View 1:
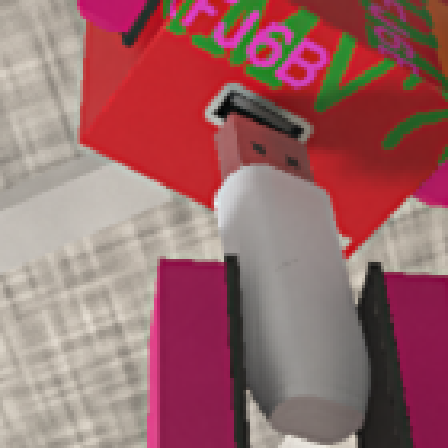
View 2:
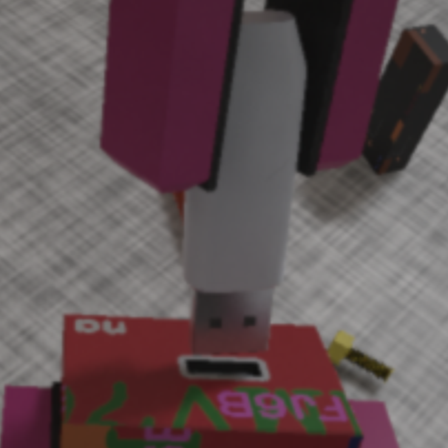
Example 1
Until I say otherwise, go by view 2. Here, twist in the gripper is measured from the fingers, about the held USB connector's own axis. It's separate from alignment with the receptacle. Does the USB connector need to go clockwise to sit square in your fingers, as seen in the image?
No
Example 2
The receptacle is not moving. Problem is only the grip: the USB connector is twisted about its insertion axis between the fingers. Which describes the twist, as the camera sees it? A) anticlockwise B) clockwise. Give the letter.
B
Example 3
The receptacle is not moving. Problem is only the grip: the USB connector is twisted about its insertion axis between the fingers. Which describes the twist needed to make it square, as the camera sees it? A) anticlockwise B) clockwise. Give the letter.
A
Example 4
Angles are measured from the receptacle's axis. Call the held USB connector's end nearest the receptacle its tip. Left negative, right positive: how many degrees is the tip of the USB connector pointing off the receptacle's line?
5.3°
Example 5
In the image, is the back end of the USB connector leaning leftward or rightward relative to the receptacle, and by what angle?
Leftward, 5.3°
